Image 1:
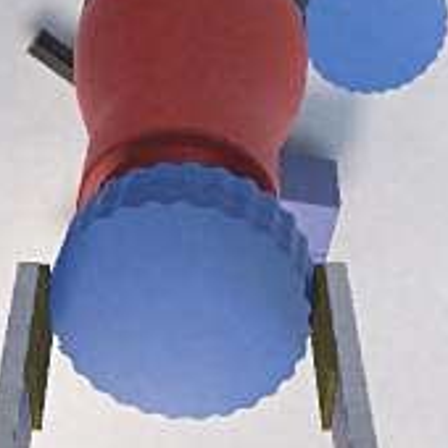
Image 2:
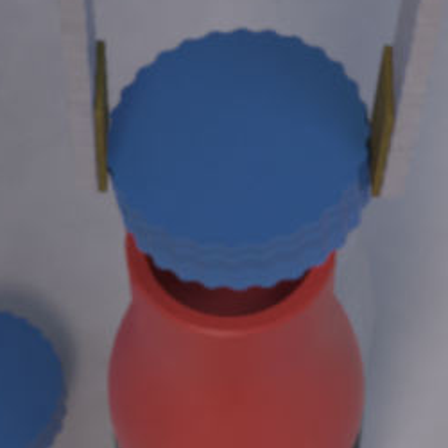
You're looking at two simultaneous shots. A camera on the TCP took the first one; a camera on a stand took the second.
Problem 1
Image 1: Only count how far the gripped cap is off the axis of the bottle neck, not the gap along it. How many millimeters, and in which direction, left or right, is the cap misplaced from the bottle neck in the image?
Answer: 2 mm, right
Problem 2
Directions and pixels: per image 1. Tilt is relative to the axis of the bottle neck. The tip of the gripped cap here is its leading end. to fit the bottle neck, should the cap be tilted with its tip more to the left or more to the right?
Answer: left
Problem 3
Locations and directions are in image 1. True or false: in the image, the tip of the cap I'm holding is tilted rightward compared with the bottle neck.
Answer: True
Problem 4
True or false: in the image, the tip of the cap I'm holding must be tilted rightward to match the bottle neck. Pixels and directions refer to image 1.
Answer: False
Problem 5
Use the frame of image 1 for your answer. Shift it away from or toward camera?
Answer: Away
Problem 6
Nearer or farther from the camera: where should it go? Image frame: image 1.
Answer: farther
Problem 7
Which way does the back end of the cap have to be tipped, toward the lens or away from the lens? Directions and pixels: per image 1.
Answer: Away from the lens
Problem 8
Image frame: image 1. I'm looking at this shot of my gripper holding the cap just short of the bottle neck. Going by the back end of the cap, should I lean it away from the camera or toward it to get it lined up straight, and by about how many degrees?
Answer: Away from the camera, 3°
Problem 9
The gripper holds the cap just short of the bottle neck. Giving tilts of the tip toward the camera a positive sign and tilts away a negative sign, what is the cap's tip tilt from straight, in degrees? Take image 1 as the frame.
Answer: -3°
